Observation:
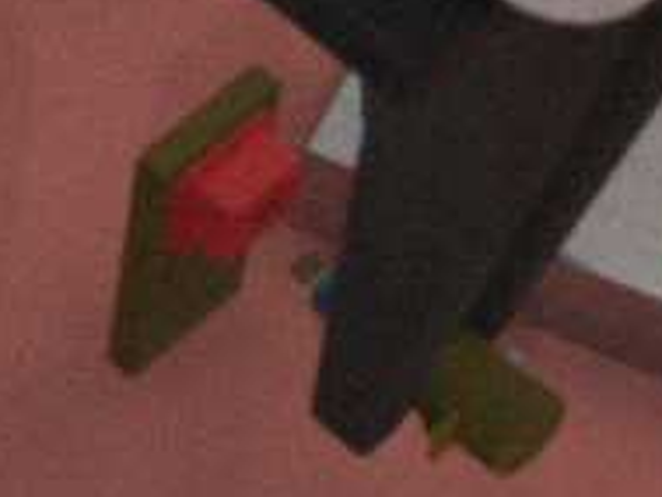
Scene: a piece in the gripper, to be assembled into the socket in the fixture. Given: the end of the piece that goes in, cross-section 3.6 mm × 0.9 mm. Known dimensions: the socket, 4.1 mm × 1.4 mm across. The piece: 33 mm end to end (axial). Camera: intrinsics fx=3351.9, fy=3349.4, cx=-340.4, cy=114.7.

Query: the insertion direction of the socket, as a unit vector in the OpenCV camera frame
[-0.68, -0.56, 0.47]

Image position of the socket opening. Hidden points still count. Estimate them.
(264,212)

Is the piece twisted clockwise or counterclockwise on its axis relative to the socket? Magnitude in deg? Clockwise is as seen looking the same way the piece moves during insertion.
Can't tell exactly from this view: probably between 31° clockwise and 18° counterclockwise. I'd look again from closer, or from another side.

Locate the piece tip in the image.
(299,261)

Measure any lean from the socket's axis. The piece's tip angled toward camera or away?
away

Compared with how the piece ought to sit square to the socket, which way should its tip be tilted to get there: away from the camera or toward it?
Toward it

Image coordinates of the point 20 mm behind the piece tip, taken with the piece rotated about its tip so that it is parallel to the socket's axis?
(444,371)

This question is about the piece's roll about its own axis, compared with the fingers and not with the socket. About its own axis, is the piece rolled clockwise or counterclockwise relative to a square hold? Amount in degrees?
Hard to tell from this view: probably between 41° clockwise and 8° counterclockwise. I'd look again from closer, or from another side.

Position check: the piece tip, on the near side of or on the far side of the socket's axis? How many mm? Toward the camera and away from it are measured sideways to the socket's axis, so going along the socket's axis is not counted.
3.3 mm to the far side

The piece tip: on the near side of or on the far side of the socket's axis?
far side

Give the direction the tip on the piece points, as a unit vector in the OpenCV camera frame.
[-0.61, -0.53, 0.59]

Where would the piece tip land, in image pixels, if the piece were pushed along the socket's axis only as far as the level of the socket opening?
(261,232)

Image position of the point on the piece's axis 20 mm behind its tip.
(437,366)

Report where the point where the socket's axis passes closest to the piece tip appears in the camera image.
(302,241)
